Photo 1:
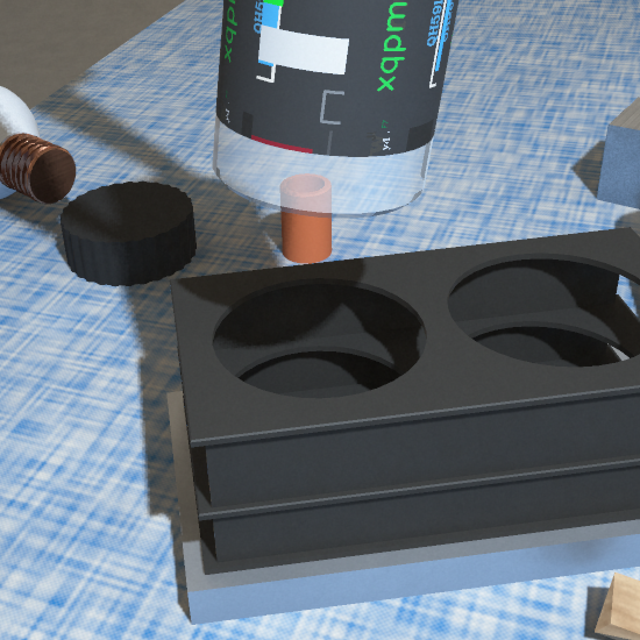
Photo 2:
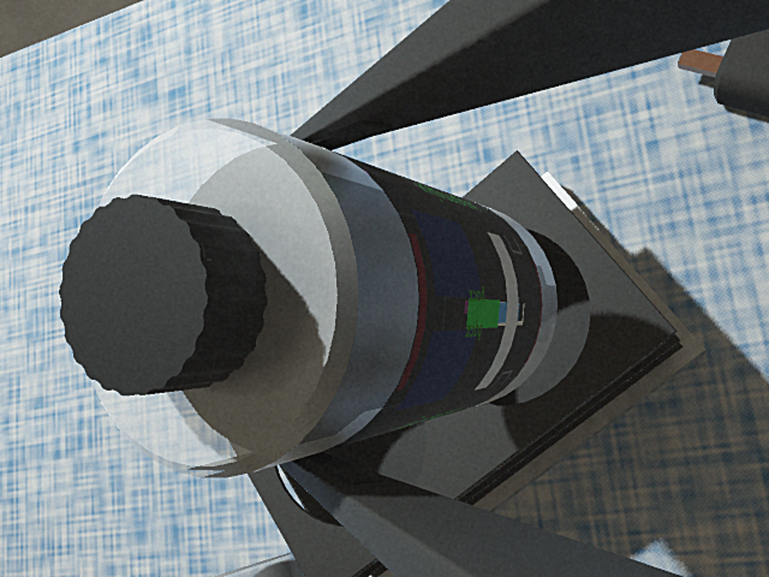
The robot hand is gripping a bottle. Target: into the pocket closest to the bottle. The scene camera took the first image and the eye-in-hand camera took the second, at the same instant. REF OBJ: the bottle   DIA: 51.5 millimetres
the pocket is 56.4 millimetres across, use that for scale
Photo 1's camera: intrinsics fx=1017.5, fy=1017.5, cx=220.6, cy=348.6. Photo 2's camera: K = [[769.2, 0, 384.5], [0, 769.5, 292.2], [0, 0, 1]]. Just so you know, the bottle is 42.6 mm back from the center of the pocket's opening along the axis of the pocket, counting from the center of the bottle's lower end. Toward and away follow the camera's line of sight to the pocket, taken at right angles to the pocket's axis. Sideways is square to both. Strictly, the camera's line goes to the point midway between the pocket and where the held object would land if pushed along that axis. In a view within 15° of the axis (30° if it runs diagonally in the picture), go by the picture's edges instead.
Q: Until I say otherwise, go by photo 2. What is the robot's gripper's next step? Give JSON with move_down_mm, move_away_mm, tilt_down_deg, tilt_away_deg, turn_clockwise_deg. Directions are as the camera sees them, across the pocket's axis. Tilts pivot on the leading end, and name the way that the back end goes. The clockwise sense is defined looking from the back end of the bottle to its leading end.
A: {"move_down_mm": -2.5, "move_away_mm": 3.1, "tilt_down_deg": -9, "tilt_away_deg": 0, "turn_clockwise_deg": 0}
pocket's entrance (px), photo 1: [318, 333]
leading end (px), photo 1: [316, 179]
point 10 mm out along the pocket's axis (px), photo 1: [317, 301]
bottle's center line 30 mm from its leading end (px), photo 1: [332, 55]
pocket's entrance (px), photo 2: [497, 314]
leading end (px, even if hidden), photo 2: [460, 304]
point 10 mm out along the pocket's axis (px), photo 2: [488, 309]
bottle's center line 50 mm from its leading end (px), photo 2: [367, 302]
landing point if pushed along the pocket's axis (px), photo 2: [502, 325]
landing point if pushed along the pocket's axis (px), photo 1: [319, 324]
